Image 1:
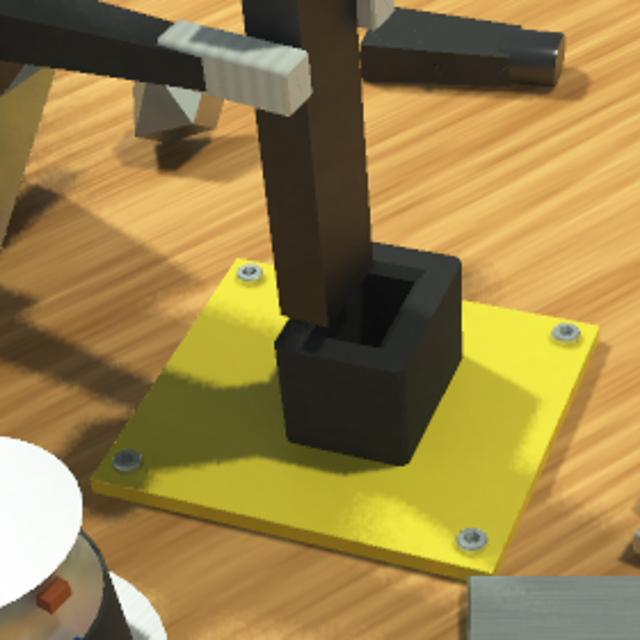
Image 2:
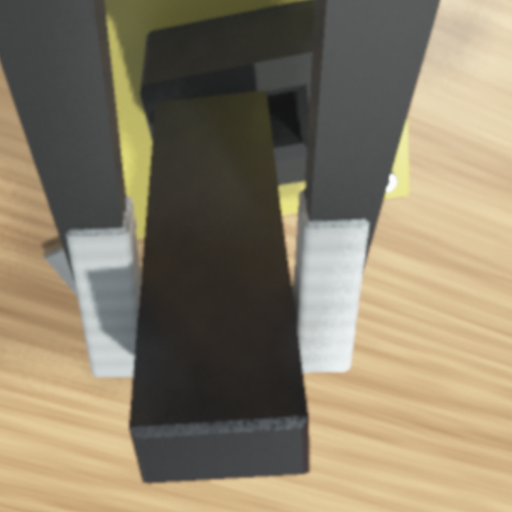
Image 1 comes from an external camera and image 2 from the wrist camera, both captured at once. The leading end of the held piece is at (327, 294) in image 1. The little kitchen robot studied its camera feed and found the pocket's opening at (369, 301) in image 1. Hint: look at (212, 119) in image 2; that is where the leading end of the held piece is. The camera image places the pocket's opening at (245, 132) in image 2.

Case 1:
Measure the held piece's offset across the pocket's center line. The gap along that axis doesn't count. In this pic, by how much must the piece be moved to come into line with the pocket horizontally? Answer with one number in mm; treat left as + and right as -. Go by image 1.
-7.3 mm
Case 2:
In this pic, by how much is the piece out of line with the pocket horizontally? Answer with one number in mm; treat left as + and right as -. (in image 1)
+7.3 mm
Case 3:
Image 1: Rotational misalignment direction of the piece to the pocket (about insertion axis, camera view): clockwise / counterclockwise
clockwise
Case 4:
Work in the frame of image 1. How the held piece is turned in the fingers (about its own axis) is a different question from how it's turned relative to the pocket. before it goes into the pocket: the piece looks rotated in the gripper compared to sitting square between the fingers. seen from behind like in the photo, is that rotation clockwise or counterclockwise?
counterclockwise
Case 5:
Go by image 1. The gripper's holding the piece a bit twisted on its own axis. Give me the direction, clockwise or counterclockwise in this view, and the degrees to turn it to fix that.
Clockwise, 4.0°
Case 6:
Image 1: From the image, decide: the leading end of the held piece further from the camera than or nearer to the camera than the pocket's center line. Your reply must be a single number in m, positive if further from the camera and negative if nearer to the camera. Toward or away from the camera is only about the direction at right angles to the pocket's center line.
-0.0022
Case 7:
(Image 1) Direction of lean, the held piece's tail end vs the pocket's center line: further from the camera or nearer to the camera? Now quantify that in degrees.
0.0°
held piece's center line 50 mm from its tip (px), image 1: (303, 31)
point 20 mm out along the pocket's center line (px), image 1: (362, 207)
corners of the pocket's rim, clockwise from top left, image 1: (361, 264), (415, 274), (377, 341), (322, 330)
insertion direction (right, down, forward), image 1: [0.07, 0.62, 0.78]
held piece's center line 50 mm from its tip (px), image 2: (218, 315)
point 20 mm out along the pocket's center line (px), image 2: (251, 194)
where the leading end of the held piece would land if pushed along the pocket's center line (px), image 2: (212, 107)
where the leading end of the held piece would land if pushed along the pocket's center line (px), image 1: (329, 312)
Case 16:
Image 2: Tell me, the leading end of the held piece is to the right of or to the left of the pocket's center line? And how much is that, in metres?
left, 0.0056 m
